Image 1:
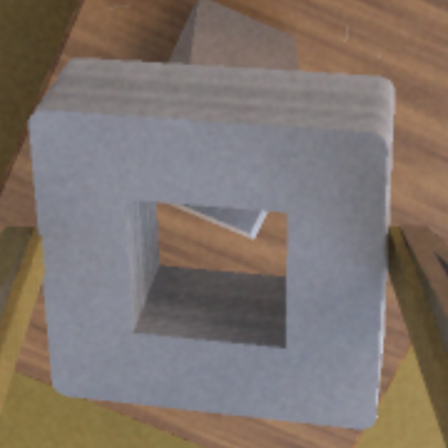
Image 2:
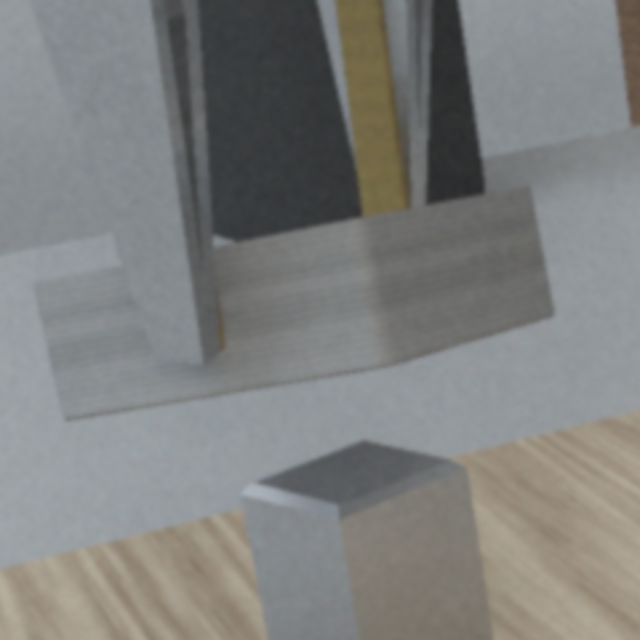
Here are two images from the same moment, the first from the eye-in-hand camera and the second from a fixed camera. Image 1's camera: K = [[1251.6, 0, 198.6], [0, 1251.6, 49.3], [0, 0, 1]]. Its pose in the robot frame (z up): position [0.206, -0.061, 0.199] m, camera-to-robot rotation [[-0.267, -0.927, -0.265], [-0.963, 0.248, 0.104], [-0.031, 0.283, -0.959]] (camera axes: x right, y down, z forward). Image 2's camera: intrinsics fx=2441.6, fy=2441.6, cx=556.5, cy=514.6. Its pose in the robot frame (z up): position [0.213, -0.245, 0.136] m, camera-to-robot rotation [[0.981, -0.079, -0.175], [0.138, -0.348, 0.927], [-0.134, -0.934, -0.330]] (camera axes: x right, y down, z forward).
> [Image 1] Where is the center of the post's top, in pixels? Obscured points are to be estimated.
x=221, y=163

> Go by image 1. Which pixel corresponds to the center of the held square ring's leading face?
x=228, y=209

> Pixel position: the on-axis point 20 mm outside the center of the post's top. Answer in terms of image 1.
x=218, y=241

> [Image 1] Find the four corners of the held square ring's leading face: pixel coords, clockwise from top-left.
x=64, y=55, x=395, y=75, x=383, y=355, x=84, y=324

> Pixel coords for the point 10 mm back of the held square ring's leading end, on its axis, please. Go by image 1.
x=210, y=264

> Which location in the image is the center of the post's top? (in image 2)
x=351, y=471

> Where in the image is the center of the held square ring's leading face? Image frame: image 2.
x=317, y=367

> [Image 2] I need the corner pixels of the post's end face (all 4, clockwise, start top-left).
x=252, y=482, x=363, y=439, x=452, y=459, x=339, y=505

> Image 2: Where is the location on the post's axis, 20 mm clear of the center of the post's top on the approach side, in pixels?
x=314, y=251

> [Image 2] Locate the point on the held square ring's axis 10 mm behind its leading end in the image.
x=293, y=253

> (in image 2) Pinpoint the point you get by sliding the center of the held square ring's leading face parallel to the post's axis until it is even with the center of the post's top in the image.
x=336, y=474

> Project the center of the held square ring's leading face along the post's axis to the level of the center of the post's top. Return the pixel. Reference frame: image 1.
x=229, y=173

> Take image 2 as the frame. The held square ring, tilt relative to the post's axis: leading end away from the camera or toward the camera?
Toward

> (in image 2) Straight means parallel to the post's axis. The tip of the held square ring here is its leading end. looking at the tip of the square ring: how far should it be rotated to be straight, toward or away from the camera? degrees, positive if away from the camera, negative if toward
+12.1°

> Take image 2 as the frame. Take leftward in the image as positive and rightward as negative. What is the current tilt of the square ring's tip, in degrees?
-1.9°

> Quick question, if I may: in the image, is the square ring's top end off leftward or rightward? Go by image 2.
It is off 1.9° leftward.

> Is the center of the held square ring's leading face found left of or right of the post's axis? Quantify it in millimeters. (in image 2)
1.4 mm left

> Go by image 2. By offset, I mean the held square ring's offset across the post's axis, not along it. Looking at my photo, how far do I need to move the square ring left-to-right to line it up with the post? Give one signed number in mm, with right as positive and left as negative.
+1.4 mm

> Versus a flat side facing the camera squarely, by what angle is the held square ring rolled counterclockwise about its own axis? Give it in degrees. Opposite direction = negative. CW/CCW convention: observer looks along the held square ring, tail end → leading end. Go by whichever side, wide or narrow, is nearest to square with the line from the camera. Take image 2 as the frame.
-31.2

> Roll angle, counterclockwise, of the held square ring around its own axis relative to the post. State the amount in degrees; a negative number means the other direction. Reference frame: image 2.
24.4

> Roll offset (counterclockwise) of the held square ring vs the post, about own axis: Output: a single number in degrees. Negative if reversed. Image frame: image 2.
24.4
